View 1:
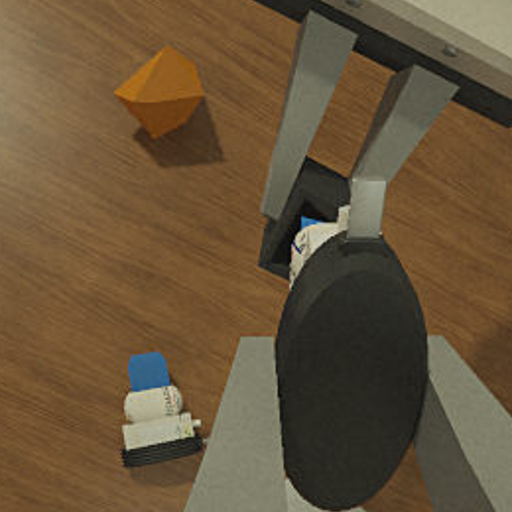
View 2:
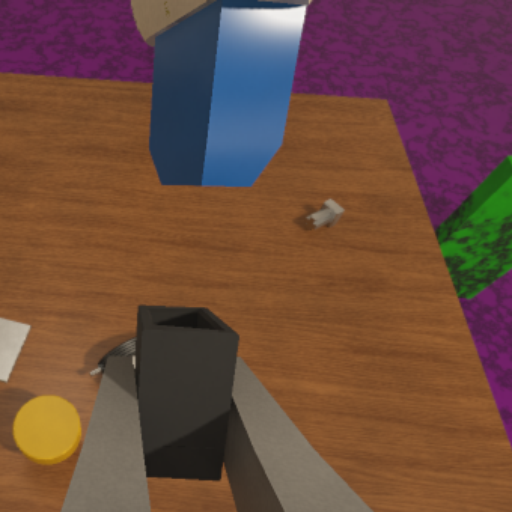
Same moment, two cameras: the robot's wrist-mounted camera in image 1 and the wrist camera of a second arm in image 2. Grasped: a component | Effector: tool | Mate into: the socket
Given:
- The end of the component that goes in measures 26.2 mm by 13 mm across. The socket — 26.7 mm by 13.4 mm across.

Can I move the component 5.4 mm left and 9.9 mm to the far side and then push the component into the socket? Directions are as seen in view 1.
No. Tilt the component's tail end 3° left and 6° to the far side, pivoting on its tip. Roll it 26° clockwise, as seen from its tail end. Then make that move, and push it straight in.
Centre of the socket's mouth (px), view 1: (303, 241)
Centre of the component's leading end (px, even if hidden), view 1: (319, 253)
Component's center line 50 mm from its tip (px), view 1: (335, 337)
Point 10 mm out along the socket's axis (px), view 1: (302, 255)
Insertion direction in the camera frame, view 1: [0.09, -0.62, 0.78]
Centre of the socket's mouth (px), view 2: (180, 316)
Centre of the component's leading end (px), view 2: (199, 185)
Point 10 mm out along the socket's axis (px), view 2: (183, 275)
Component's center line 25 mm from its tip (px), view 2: (216, 27)
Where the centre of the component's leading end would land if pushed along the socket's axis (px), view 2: (187, 326)
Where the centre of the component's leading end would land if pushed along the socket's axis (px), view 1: (319, 214)

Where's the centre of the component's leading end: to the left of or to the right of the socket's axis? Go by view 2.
Right
